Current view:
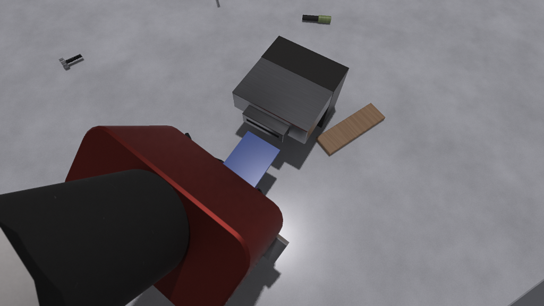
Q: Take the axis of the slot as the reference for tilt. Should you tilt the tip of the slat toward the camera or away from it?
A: away
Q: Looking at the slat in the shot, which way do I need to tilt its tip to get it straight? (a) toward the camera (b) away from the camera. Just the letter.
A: b
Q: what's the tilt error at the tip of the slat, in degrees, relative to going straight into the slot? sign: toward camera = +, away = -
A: +4°
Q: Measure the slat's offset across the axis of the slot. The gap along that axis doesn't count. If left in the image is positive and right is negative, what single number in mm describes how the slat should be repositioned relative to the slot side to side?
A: +8 mm
